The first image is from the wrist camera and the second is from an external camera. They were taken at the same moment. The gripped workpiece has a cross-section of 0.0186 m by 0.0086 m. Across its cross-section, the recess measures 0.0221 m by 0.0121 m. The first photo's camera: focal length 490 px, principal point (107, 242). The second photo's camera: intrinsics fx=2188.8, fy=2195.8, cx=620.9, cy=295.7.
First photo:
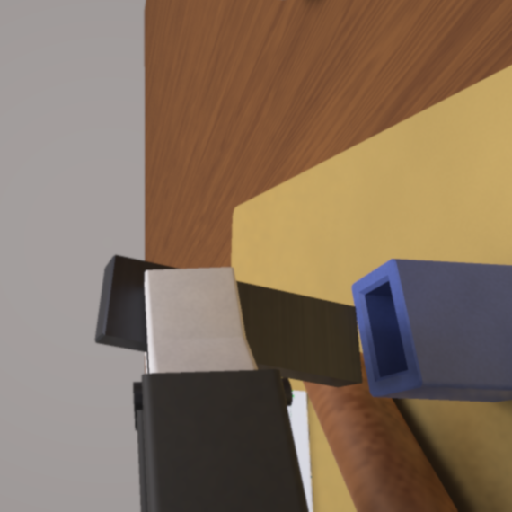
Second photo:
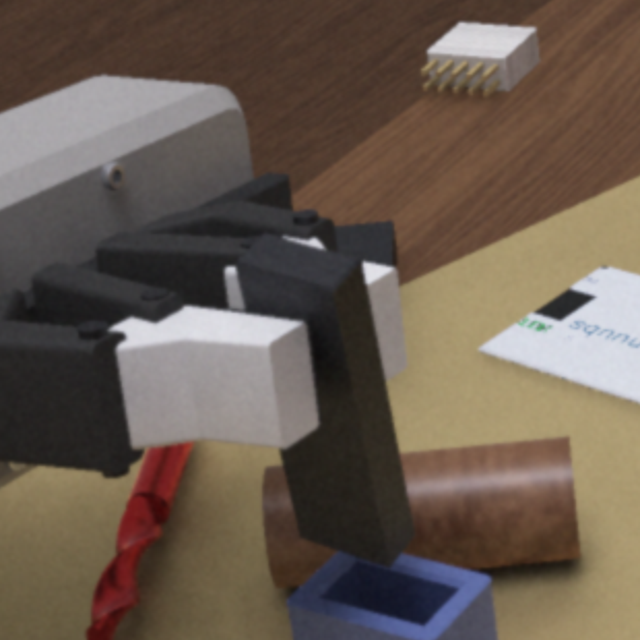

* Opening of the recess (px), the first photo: (381, 328)
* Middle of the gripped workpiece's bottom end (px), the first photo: (348, 347)
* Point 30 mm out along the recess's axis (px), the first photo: (264, 323)
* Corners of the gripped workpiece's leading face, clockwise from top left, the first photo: (335, 316), (356, 309), (362, 381), (340, 385)
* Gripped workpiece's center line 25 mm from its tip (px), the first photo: (256, 328)
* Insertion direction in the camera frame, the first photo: [1.00, 0.05, 0.04]
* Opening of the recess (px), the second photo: (388, 588)
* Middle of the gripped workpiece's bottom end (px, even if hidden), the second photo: (358, 538)
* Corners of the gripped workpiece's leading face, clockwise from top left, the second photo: (328, 509), (412, 538), (389, 567), (304, 538)
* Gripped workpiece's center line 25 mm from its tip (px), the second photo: (335, 434)
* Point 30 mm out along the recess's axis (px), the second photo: (367, 443)
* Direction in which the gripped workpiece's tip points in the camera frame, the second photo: [0.08, 0.77, 0.64]
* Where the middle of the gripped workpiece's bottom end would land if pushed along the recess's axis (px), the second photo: (365, 582)
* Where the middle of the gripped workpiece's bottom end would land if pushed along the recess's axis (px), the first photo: (385, 349)
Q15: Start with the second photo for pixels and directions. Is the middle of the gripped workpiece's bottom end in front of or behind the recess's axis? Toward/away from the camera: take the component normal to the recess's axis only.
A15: Behind
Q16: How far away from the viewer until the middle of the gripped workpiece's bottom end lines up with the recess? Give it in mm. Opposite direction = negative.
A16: -3
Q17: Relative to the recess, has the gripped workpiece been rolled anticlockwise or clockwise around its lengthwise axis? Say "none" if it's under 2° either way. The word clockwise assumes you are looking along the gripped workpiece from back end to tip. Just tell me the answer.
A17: none
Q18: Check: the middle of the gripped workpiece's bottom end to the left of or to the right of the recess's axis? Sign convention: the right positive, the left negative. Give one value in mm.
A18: -4
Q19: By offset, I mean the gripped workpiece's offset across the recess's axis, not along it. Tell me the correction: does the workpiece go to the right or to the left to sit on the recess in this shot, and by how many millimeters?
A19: To the right, 4 millimeters
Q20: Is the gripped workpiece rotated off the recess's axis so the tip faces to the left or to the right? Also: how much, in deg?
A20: Right, 2°
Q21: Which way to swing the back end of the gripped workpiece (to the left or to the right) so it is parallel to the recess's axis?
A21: Right
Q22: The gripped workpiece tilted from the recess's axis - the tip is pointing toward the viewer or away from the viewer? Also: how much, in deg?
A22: Away, 12°
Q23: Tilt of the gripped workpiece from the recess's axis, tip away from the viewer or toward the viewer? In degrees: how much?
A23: Away, 12°
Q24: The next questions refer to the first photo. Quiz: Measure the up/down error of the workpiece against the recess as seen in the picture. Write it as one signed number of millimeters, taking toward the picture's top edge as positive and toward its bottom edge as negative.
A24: -5 mm
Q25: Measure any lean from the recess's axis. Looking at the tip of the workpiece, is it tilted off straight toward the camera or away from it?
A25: Away
